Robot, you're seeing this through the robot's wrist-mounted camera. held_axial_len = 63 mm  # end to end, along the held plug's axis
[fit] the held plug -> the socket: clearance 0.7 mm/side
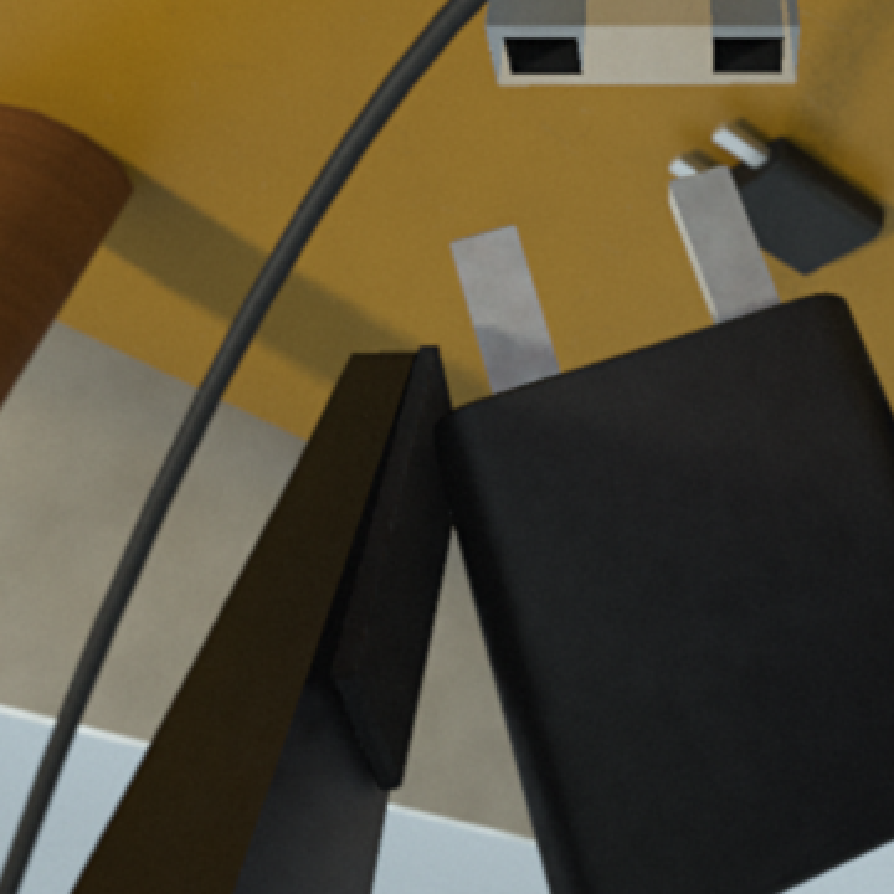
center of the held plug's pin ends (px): (593, 208)
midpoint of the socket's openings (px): (647, 56)
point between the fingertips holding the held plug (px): (700, 395)
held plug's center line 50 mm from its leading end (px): (761, 702)
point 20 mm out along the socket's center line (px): (645, 198)
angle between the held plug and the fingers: 33°
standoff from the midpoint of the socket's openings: 17.7 mm
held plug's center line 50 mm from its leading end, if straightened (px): (569, 729)
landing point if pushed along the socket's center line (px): (598, 84)

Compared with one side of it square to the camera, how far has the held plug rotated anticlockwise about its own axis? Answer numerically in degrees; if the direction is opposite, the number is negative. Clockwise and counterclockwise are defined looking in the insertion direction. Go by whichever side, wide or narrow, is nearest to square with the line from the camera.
-5

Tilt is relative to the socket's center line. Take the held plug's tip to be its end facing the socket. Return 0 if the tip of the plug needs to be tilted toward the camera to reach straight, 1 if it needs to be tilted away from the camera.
1

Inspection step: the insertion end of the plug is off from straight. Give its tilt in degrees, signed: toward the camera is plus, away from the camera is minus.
11°

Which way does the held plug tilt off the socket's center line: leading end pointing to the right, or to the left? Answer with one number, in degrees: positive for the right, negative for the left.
-18

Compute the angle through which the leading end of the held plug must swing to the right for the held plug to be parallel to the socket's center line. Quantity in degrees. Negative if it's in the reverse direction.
18

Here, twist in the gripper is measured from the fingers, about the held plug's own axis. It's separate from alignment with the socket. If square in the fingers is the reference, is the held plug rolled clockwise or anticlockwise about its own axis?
clockwise

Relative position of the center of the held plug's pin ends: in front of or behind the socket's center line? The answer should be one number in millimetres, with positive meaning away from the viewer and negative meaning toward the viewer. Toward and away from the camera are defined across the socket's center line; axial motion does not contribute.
4.7

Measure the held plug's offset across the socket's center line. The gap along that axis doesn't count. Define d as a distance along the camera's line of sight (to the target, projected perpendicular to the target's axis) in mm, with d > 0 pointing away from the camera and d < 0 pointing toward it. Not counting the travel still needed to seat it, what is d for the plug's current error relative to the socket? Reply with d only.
4.7
